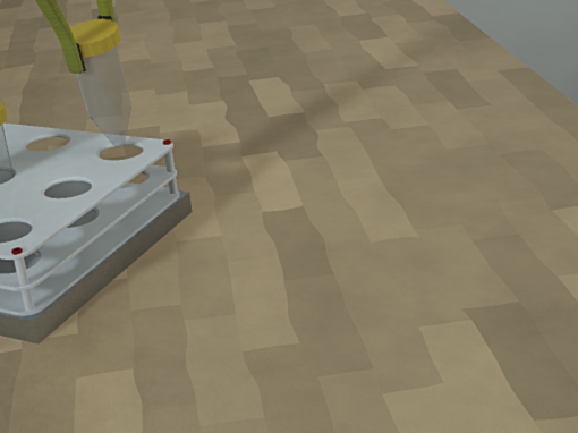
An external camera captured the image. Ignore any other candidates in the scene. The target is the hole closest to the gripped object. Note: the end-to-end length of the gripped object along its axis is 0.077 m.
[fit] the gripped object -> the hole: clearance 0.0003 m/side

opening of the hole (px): (120, 150)
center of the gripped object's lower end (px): (119, 144)
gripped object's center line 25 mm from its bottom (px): (109, 109)
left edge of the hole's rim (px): (98, 153)
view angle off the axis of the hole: 69.2°
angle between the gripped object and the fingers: 0.0°
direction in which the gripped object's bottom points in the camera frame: [0.16, 0.77, 0.62]
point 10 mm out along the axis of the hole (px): (118, 135)
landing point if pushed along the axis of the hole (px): (119, 147)
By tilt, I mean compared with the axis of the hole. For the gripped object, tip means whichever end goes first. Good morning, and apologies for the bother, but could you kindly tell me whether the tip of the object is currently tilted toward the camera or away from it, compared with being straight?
Away
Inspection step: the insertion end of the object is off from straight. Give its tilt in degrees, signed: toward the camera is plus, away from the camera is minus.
-7.6°
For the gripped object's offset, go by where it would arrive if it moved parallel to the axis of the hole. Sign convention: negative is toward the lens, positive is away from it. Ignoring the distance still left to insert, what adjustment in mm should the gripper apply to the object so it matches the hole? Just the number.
-7
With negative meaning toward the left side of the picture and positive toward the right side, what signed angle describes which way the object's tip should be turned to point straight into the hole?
-5.4°
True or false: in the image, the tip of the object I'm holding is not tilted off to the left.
True
